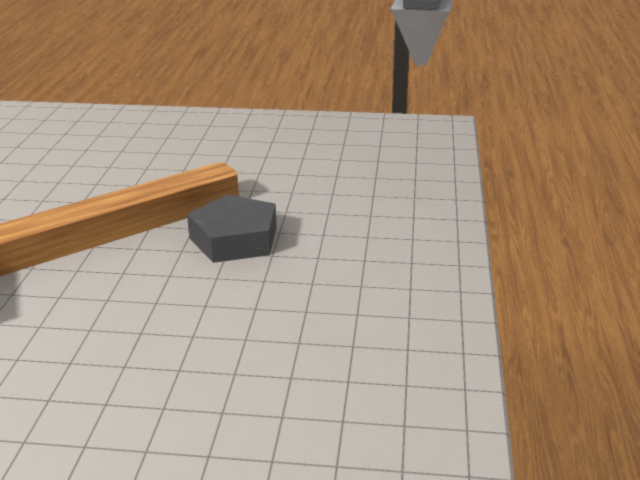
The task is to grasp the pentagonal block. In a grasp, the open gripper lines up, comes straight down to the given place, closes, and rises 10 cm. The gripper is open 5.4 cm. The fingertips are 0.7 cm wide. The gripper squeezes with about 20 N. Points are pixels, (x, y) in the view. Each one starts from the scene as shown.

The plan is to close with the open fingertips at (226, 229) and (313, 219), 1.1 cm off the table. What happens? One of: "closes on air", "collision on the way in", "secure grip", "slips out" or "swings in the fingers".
collision on the way in

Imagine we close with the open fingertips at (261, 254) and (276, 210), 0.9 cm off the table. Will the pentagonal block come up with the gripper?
Yes.

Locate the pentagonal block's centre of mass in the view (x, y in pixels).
(234, 227)
